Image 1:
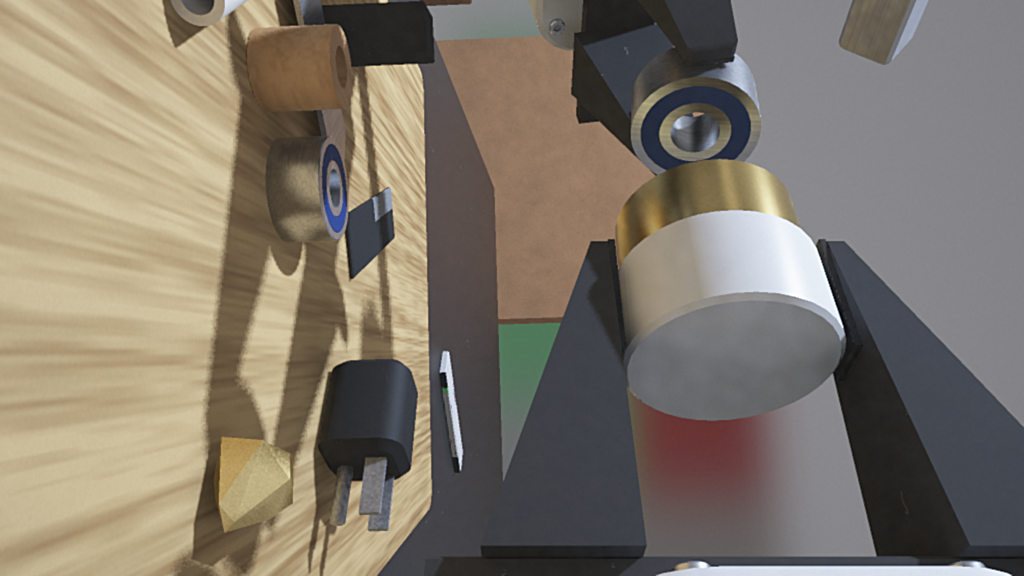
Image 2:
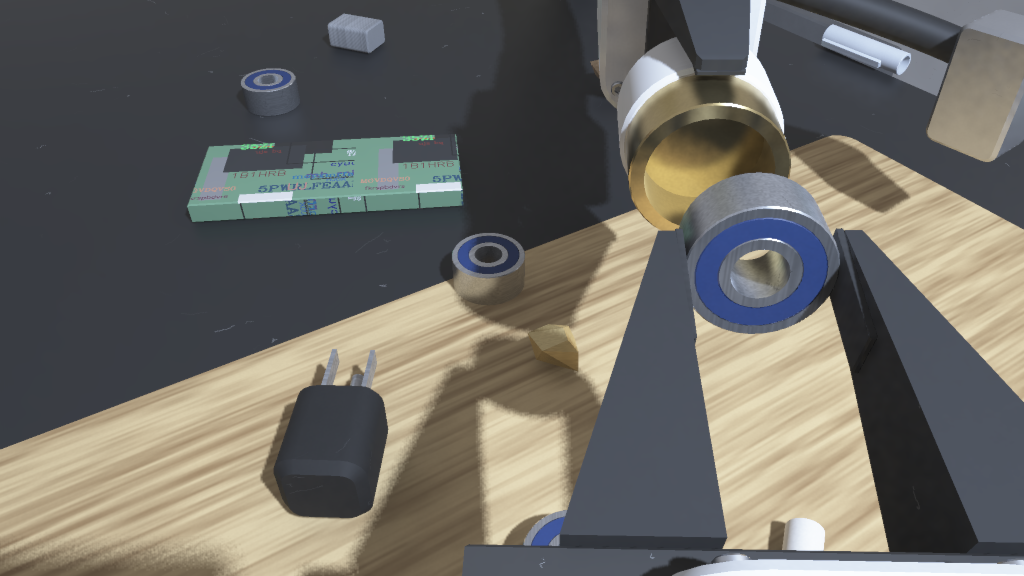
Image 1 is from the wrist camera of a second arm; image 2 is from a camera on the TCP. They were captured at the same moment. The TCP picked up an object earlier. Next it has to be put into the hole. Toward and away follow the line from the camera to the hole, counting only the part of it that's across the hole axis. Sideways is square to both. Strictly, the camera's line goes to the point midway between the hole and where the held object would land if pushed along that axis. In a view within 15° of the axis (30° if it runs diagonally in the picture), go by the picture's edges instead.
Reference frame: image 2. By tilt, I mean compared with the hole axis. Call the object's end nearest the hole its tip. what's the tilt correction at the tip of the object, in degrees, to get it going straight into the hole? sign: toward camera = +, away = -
+6°
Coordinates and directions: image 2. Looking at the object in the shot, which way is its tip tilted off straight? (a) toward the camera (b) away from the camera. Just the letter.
b
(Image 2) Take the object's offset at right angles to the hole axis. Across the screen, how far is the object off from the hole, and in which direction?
5.1 mm to the right
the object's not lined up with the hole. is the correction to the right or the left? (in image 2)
to the left
